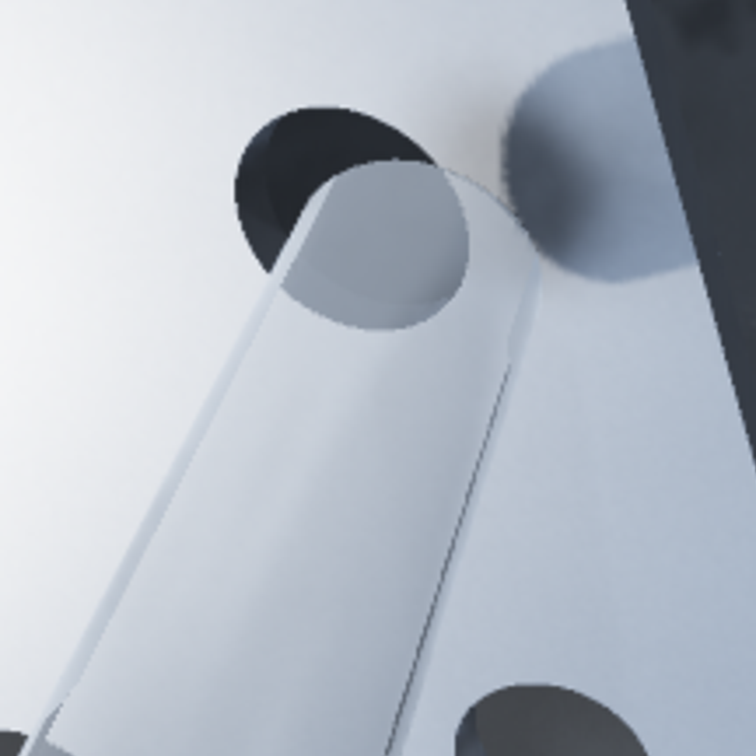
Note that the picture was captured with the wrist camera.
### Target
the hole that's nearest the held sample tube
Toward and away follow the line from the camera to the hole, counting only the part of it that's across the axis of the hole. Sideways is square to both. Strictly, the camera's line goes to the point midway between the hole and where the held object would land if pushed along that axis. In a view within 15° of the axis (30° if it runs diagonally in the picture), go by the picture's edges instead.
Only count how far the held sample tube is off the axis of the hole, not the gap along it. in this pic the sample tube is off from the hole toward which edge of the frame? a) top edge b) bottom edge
b

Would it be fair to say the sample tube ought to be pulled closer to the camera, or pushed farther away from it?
pushed

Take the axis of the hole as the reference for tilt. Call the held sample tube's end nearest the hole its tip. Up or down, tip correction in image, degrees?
Down 11°

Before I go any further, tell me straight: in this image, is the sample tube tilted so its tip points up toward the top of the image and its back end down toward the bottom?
Yes

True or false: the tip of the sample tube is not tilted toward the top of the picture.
False

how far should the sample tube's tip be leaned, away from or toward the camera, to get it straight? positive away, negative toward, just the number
-3°

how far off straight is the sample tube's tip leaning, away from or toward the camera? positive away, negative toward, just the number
+3°
